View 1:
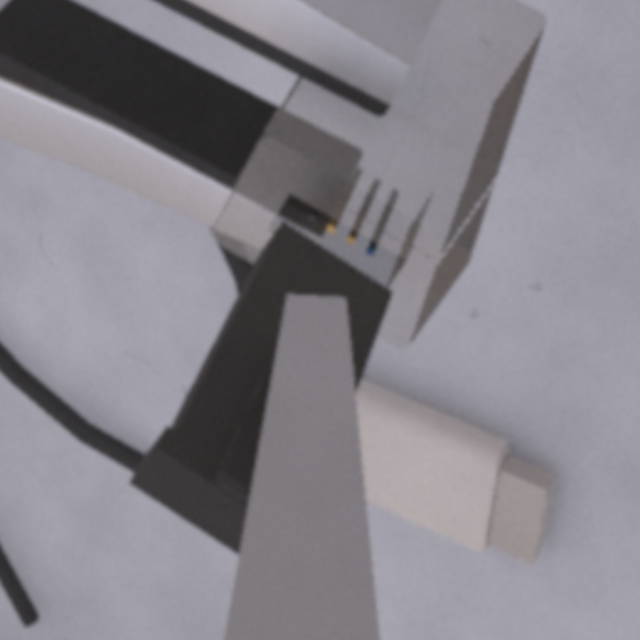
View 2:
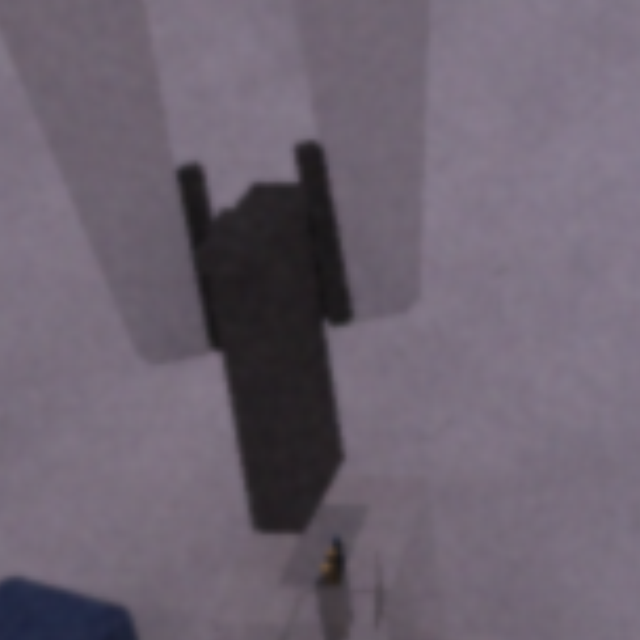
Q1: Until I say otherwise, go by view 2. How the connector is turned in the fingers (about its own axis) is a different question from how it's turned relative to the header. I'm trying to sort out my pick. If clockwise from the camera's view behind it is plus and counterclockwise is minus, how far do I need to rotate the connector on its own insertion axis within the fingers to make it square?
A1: -26°
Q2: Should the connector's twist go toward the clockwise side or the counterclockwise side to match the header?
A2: counterclockwise
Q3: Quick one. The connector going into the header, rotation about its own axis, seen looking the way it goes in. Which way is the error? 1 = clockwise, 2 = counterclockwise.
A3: 1
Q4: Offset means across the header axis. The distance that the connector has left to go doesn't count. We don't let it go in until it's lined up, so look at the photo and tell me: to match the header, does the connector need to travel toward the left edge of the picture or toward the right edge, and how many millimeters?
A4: Toward the right edge, 1.4 mm
